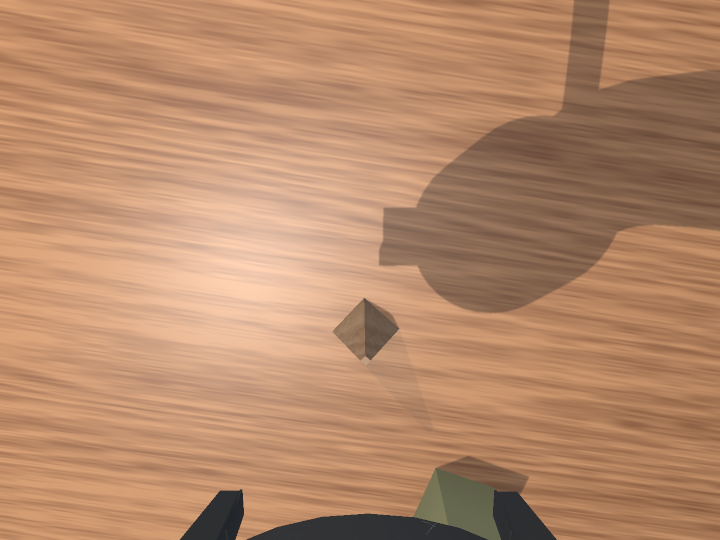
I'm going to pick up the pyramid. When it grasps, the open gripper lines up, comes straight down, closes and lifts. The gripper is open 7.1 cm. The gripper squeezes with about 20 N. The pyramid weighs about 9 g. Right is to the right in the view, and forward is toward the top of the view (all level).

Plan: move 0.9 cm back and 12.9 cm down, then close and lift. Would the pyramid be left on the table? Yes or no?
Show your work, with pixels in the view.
Open fingertips: (301, 354) and (433, 354)
Their height above the table: 3.8 cm
Way in: clear.
The fingers overlap it by 0.9 cm from their tips.
Width at the pads: 1.1 cm
Once gripped, the pads press on it about 20° from head-on.
Weight: about 9 g
Center of mass: (365, 337), 0.0 cm horizontally from the middle of where it's gripped
The pads can hold that.
Answer: No

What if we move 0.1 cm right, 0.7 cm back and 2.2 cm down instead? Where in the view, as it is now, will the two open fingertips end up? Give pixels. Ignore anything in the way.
(264, 476) and (479, 477)

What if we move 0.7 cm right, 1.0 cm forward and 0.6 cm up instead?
(263, 485) and (529, 486)

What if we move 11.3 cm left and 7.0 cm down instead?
(18, 387) and (184, 387)

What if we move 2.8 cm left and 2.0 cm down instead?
(171, 460) and (391, 460)
